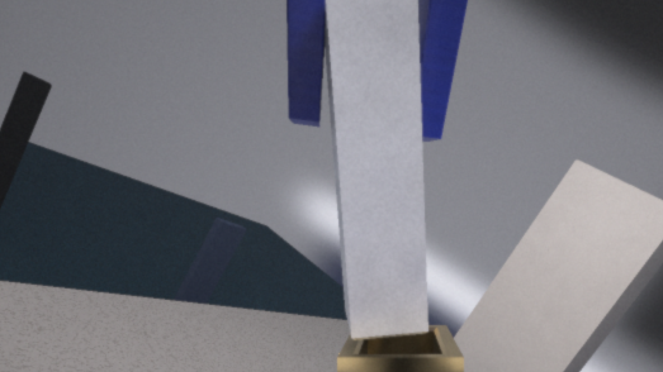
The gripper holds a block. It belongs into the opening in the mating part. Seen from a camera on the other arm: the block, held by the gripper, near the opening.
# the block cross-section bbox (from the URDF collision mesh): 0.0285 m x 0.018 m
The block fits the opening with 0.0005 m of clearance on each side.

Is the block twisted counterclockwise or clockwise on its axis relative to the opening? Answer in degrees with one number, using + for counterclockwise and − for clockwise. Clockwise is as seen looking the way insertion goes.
9.6

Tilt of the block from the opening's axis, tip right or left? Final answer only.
Right

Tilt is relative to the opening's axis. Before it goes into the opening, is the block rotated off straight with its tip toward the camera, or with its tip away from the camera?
It's rotated with its tip away from the camera.

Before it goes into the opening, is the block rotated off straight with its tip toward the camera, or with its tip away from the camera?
It's rotated with its tip away from the camera.

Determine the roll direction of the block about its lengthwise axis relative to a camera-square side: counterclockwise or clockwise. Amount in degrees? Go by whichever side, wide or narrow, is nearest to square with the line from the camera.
6.6° counterclockwise

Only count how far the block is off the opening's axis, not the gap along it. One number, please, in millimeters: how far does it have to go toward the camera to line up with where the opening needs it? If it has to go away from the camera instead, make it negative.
+5 mm

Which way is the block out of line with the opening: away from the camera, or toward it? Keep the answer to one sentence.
It is out of line away from the camera.
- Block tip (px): [382, 321]
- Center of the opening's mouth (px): [400, 338]
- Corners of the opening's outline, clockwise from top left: [367, 327], [433, 327], [443, 353], [357, 353]
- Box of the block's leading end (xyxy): [347, 307, 424, 340]
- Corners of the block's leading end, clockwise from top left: [347, 312], [404, 307], [424, 333], [354, 340]
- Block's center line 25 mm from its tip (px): [377, 225]
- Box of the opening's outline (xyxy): [357, 327, 443, 353]
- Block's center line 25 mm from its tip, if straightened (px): [382, 225]
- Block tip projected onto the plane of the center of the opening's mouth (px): [382, 334]
